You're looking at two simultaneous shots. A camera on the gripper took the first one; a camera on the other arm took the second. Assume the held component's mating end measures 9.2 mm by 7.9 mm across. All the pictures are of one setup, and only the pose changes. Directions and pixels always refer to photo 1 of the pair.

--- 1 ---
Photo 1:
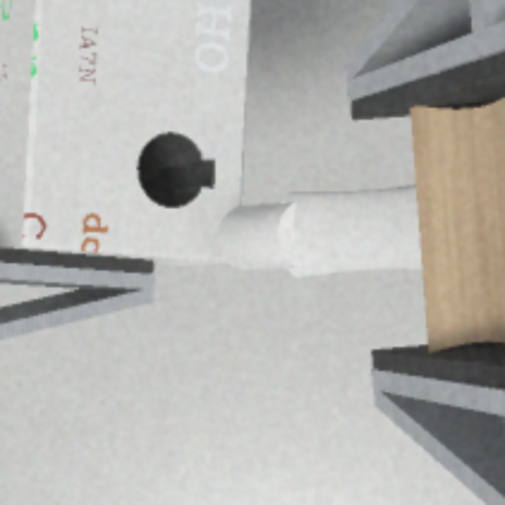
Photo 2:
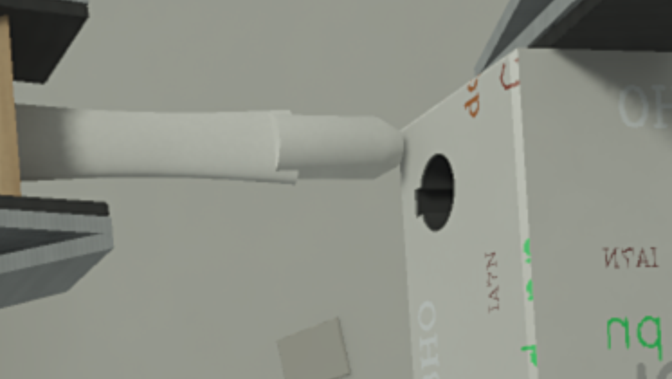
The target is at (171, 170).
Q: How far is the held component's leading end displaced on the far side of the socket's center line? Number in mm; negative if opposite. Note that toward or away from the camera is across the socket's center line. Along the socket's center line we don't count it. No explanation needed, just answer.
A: 6.9

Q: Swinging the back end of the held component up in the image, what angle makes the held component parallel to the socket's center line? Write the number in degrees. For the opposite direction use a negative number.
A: 1

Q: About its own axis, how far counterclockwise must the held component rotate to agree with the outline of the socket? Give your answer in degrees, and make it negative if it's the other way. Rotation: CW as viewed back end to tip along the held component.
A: -8

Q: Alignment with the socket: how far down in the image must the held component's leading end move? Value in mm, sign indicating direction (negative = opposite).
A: -9.4
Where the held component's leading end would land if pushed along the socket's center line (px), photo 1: (230, 238)

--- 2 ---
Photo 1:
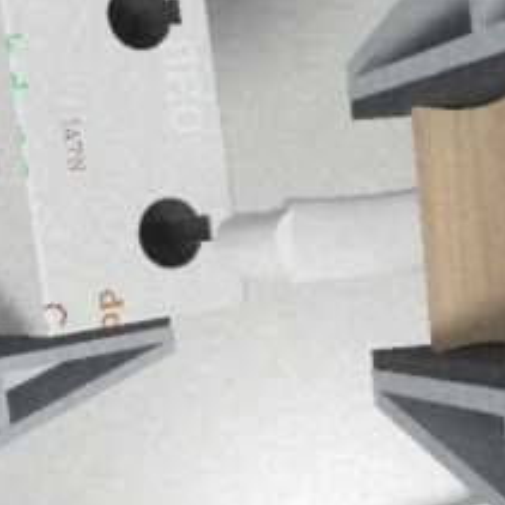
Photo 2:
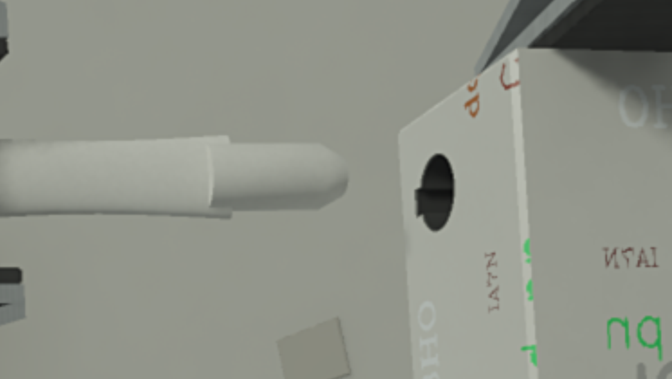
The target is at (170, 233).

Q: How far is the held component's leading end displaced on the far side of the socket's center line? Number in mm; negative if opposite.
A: 2.0

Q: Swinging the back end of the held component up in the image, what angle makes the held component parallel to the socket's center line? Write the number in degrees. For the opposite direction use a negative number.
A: 0

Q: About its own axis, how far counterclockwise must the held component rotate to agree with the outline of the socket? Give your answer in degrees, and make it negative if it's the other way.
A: 4

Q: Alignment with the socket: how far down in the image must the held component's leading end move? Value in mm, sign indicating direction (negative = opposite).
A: -2.4
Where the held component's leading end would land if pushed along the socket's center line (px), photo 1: (186, 249)

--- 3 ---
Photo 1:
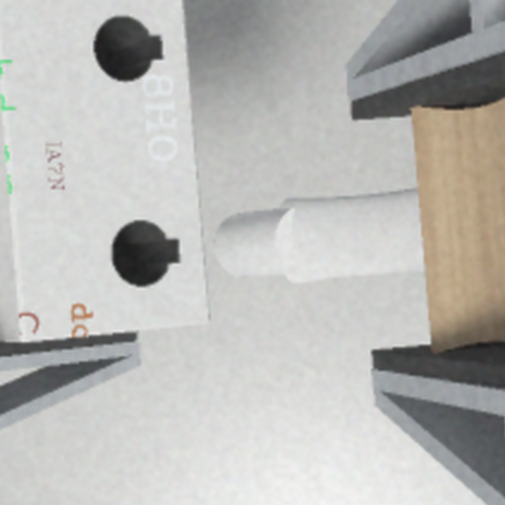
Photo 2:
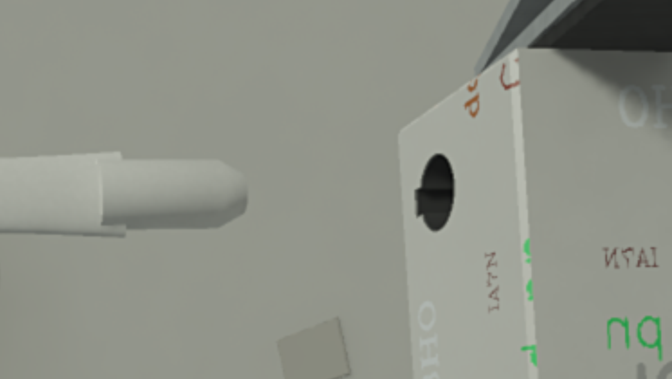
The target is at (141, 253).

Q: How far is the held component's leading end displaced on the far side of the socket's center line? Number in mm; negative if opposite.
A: 0.0

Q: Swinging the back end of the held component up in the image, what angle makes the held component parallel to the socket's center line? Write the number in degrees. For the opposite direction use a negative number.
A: 0

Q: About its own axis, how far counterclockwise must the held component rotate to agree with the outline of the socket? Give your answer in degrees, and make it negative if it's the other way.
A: 0

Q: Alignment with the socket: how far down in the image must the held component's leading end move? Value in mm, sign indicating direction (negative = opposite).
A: 0.0
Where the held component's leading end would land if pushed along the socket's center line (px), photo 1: (141, 253)

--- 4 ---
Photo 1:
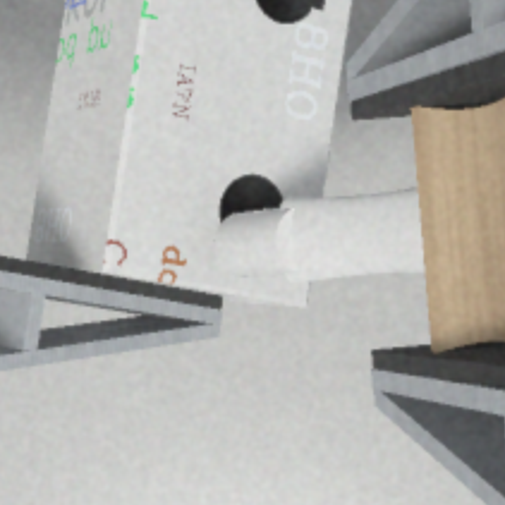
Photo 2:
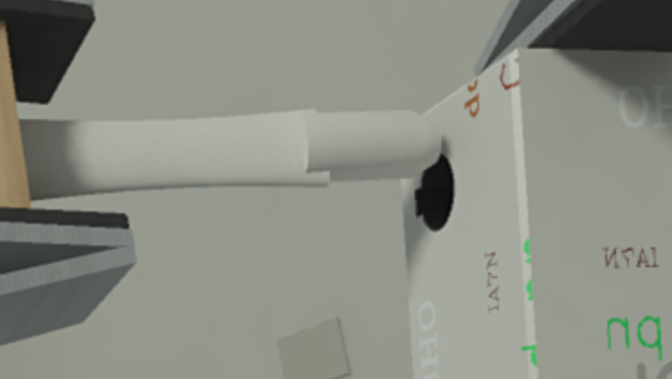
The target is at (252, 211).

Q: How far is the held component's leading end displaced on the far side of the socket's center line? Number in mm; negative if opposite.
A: -4.4

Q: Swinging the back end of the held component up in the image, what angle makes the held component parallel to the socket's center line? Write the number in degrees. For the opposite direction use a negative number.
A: -2

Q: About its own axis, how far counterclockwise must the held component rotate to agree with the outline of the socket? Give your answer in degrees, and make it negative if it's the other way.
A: -14

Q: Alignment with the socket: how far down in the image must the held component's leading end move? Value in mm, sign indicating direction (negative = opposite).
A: -4.3
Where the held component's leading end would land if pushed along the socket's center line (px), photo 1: (222, 246)
